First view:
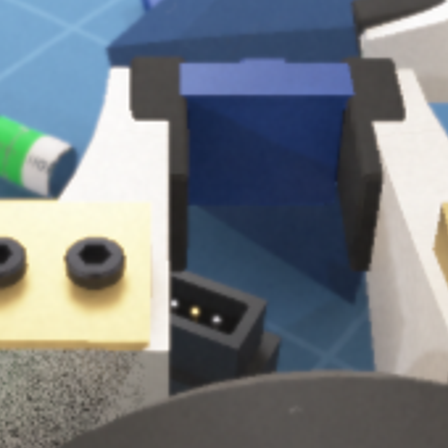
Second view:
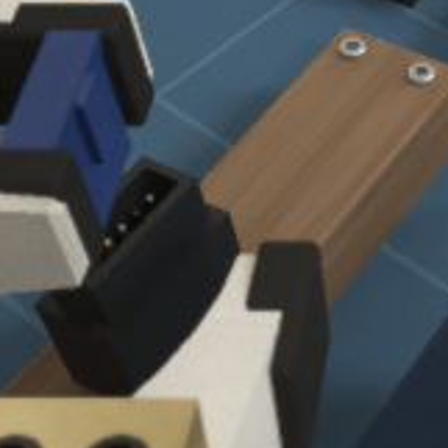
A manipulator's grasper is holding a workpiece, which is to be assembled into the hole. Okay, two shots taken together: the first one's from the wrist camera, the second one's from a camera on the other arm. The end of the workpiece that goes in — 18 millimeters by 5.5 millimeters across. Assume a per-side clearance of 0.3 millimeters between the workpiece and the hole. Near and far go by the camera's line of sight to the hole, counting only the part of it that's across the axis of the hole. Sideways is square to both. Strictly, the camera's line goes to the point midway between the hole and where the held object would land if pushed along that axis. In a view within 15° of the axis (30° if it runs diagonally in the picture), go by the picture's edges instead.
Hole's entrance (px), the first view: (174, 295)
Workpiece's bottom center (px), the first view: (259, 191)
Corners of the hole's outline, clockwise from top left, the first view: (120, 256), (250, 304), (231, 336), (98, 285)
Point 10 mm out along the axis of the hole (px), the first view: (177, 238)
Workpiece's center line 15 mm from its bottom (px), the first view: (265, 93)
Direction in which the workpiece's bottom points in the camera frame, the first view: [0.00, 0.77, 0.64]
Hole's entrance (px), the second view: (118, 219)
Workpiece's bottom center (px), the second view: (93, 196)
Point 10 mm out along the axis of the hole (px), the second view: (97, 167)
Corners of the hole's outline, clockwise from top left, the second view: (144, 166), (180, 181), (91, 276), (54, 259)
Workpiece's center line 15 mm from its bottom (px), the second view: (56, 101)
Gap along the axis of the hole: 15.1 mm
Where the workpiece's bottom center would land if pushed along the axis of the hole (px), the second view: (126, 276)
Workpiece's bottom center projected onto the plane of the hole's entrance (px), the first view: (249, 278)
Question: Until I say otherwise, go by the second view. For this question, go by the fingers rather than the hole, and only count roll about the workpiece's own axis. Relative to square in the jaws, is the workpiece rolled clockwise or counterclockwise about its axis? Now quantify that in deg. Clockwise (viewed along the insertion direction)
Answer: 0°
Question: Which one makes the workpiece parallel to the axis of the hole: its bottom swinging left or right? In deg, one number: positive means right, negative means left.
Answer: 1
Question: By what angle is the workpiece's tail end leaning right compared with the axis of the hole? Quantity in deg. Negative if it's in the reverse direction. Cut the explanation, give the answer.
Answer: 1
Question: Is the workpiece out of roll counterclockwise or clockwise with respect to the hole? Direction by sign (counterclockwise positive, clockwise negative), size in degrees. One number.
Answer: 26
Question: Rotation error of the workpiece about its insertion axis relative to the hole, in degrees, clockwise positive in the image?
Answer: -26
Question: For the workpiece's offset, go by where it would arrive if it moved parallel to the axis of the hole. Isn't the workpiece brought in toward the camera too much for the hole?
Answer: Yes
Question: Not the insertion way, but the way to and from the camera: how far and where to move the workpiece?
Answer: 10.1 mm farther from the camera
